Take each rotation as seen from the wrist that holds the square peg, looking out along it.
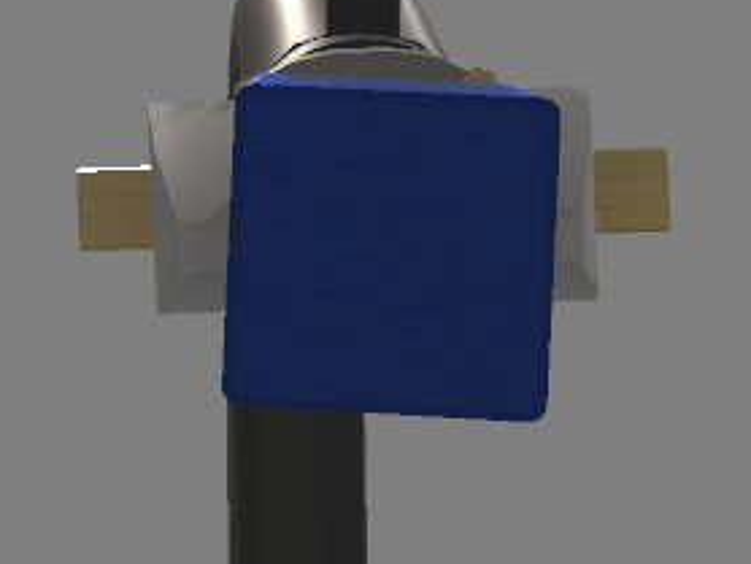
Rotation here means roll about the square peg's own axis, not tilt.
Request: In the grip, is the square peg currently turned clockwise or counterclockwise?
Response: Counterclockwise
